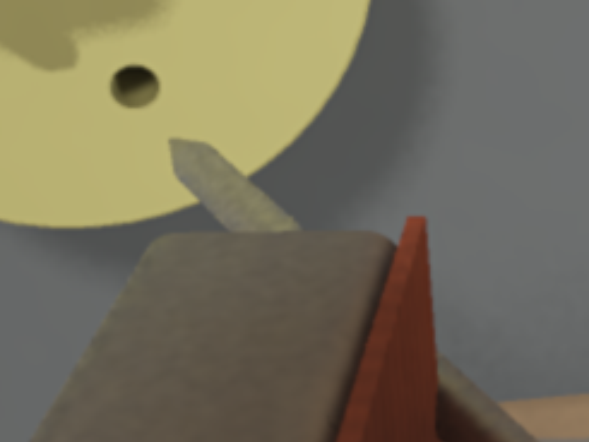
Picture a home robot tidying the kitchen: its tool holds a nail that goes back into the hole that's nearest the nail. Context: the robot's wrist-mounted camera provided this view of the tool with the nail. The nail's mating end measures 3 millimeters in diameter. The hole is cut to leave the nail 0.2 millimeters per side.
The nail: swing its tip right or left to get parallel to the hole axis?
right
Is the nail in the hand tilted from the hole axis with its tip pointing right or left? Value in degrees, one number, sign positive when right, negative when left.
-20
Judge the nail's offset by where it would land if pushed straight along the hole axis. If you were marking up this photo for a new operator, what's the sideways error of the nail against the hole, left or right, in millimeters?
Right, 2.8 mm
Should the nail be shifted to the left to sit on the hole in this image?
Yes
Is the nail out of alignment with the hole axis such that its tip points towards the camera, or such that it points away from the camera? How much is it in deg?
away, 5 deg
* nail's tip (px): (171, 140)
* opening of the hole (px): (134, 87)
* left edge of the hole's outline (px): (110, 86)
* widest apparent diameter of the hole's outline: 48 px
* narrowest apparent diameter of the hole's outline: 43 px
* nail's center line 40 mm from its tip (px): (462, 415)
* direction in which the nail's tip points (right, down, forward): [-0.57, -0.25, 0.78]
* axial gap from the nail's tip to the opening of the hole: 9.6 mm
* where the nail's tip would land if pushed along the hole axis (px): (174, 86)
